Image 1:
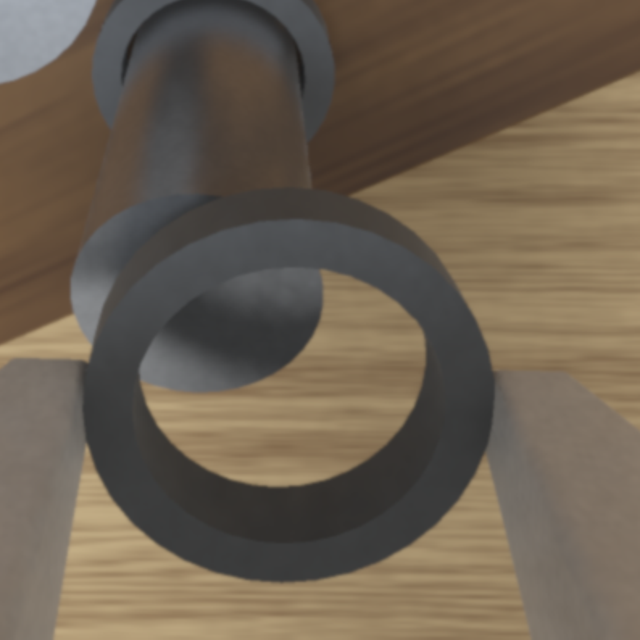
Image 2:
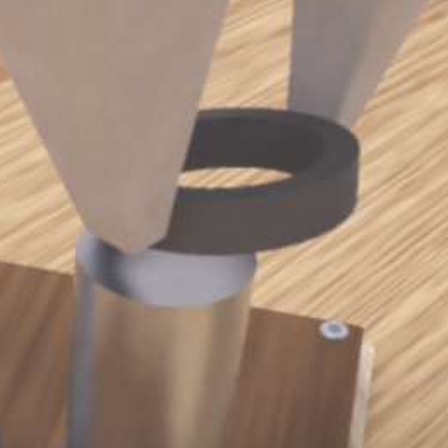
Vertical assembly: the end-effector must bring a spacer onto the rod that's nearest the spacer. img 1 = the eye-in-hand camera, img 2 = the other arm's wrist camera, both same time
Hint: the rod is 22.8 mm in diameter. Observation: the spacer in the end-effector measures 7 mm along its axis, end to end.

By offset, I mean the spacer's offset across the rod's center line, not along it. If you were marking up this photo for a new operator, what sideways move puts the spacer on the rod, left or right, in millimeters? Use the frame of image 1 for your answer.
Left, 7.6 mm
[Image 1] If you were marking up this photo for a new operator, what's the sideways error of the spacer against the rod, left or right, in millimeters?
Right, 7.6 mm
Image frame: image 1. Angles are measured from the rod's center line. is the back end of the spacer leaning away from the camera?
no
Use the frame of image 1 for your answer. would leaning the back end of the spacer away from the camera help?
yes
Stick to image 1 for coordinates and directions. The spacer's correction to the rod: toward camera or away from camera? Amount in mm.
Toward camera, 2.5 mm.
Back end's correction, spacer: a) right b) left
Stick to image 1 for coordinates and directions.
b
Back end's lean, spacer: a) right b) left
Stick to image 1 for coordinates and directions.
a
